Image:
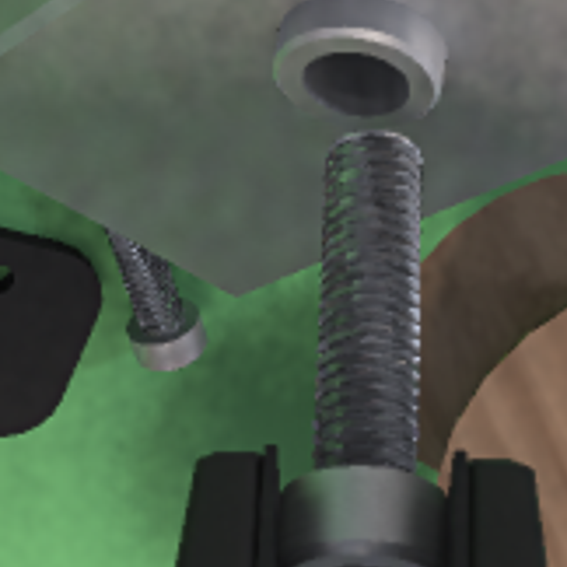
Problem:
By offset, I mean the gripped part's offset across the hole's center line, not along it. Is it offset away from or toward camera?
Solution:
Away
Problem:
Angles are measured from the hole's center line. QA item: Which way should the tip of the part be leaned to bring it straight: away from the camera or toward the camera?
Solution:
The tip should be leaned 2° toward the camera.
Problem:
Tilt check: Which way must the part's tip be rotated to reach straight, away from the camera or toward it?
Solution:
The tip must be rotated 2° toward the camera.
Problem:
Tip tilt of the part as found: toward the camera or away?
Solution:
As found, the tip is tilted 2° away from the camera.
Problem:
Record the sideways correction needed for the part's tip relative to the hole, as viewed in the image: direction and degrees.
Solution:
Right, 6°
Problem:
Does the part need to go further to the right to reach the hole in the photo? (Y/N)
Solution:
N
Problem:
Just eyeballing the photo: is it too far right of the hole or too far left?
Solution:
It's too far right.
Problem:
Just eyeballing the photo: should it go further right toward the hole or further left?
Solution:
It should go further left.
